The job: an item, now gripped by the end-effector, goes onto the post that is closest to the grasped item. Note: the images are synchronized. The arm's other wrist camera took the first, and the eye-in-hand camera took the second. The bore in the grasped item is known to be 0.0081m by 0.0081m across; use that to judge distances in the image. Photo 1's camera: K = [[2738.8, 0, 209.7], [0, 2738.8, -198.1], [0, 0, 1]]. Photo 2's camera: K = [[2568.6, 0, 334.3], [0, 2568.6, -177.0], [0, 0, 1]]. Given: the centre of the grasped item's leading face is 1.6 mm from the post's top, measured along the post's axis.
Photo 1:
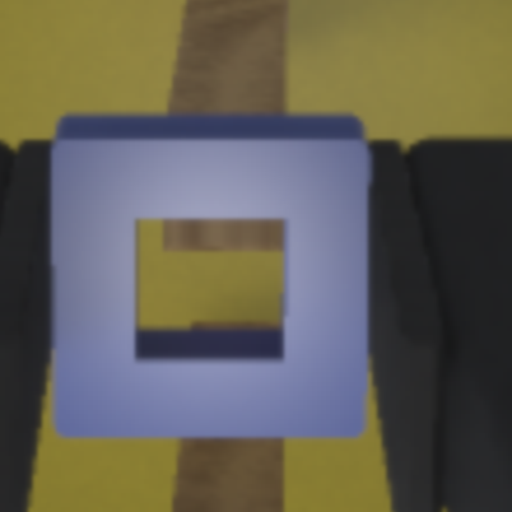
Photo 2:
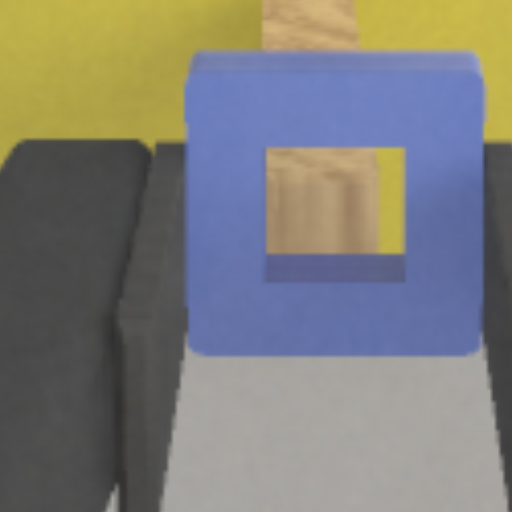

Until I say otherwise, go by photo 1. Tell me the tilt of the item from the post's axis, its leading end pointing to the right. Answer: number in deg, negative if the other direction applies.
-2
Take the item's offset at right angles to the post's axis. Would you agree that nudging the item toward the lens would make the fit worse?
No
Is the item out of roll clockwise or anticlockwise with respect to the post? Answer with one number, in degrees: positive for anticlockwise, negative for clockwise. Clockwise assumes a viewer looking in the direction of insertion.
0
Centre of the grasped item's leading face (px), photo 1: (210, 259)
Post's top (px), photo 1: (223, 196)
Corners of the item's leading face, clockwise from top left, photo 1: (55, 112), (364, 112), (361, 403), (59, 403)
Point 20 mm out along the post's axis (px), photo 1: (212, 324)
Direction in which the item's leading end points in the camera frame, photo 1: [0.00, -0.18, 0.98]
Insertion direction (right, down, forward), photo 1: [0.03, -0.17, 0.98]
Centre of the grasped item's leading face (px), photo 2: (334, 188)
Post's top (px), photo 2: (322, 229)
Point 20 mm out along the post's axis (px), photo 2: (333, 365)
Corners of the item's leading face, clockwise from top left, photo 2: (189, 49), (480, 49), (477, 324), (192, 324)
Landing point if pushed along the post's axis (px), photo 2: (333, 179)
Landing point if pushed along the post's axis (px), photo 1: (211, 250)
